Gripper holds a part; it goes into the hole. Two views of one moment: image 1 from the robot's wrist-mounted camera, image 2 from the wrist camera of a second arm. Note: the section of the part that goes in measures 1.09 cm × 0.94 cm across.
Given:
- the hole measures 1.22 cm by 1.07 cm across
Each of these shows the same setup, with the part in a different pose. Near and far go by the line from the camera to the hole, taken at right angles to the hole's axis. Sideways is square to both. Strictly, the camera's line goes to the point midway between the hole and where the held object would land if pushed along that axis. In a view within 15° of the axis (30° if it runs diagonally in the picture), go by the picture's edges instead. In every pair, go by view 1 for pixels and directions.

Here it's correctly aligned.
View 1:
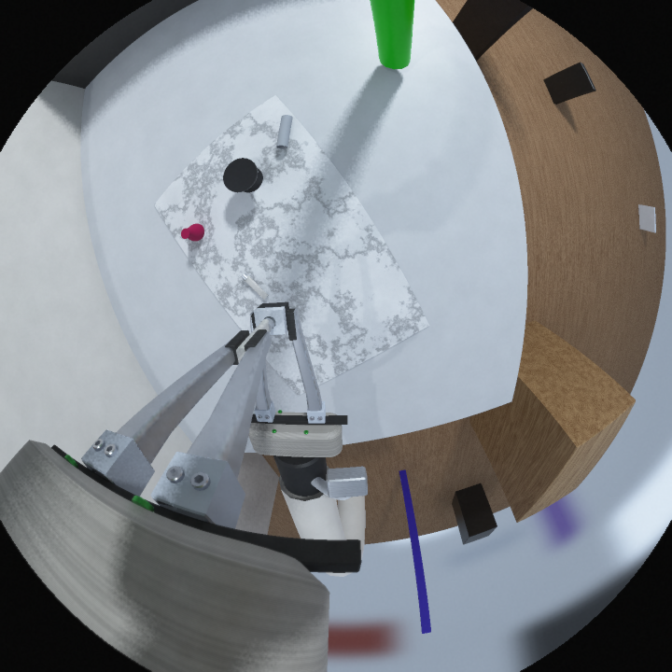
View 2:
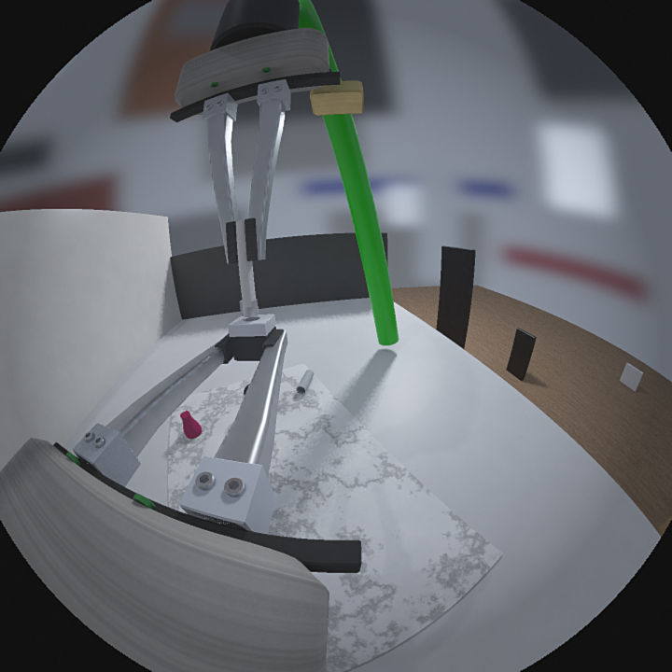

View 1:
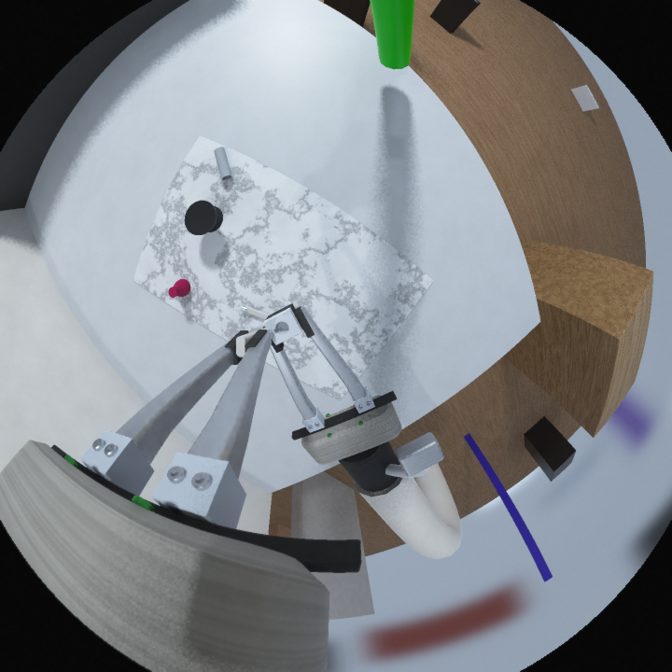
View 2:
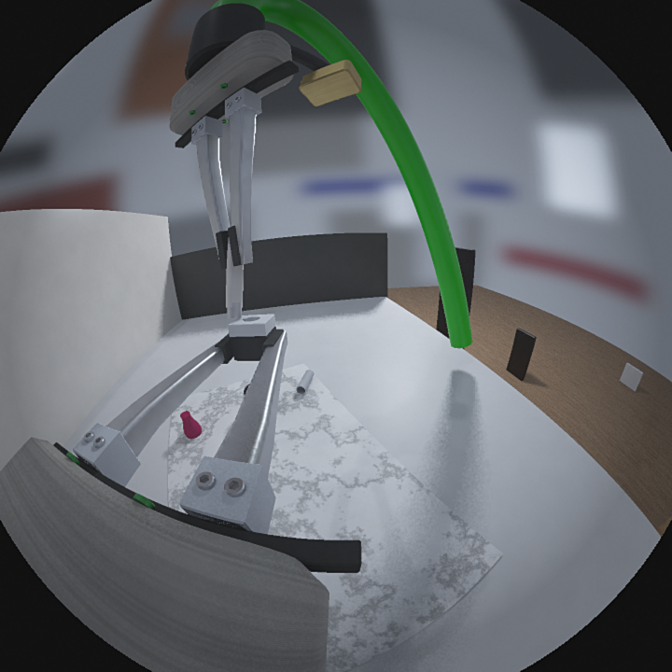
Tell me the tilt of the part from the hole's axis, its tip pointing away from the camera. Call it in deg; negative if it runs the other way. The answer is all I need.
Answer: +9
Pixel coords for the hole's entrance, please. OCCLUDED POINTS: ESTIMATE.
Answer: (282, 328)
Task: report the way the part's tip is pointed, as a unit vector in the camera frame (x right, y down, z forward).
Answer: [0.00, -0.13, 0.99]
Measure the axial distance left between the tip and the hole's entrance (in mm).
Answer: 1.2 mm

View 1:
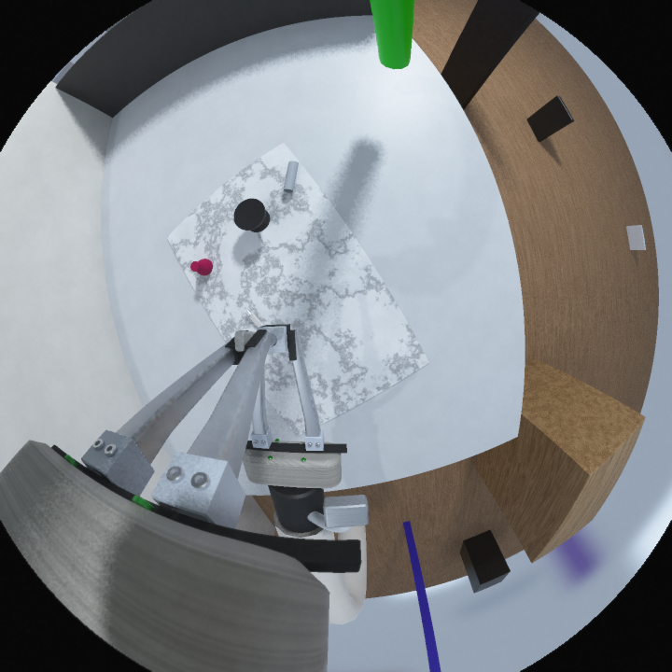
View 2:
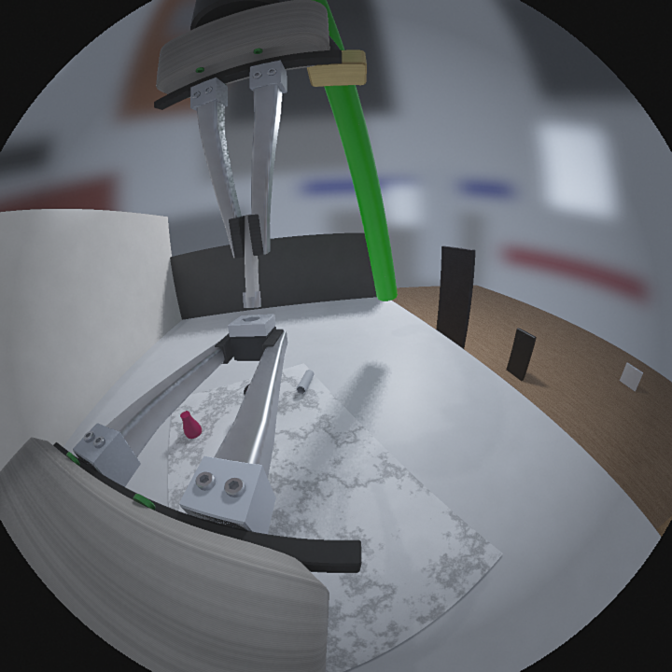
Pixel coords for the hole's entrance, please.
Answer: (270, 340)
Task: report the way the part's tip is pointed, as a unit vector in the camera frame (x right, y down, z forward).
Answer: [0.04, 0.01, 1.00]
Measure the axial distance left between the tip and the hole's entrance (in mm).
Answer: 6.9 mm

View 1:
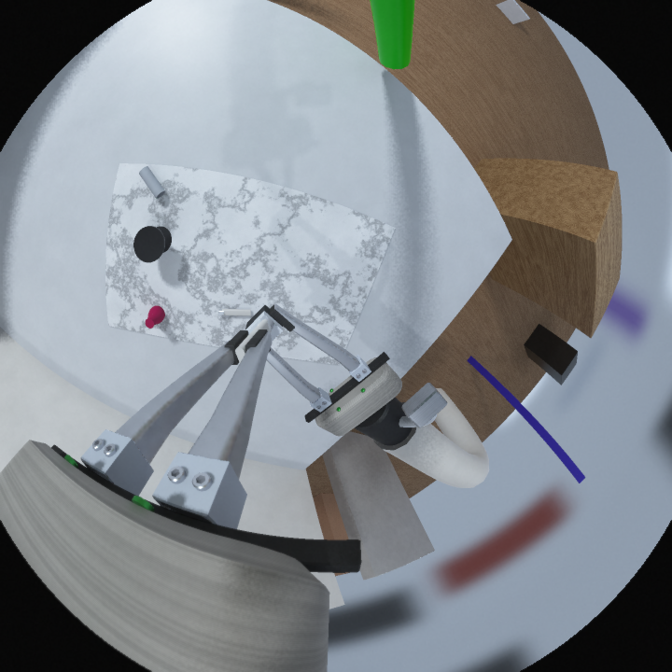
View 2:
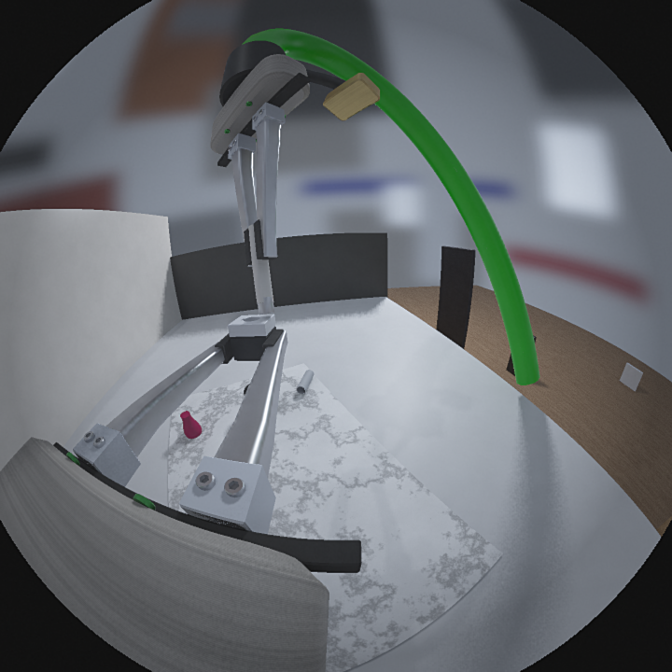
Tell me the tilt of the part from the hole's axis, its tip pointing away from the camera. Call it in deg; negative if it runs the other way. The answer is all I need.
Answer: +4
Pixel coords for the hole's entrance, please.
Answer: (263, 332)
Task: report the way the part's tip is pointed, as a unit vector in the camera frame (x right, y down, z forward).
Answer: [0.02, -0.38, 0.93]
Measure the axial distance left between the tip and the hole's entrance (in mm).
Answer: 2.4 mm
